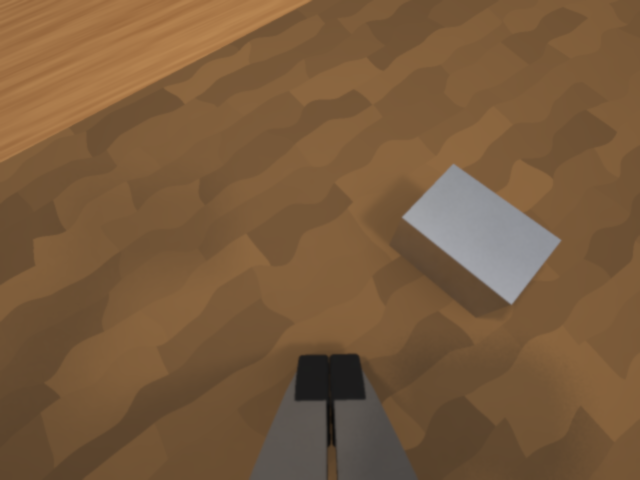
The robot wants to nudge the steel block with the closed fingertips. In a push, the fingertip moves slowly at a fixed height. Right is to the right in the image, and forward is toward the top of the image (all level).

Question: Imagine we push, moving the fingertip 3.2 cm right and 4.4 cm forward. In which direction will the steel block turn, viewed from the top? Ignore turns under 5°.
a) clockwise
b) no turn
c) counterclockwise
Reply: a
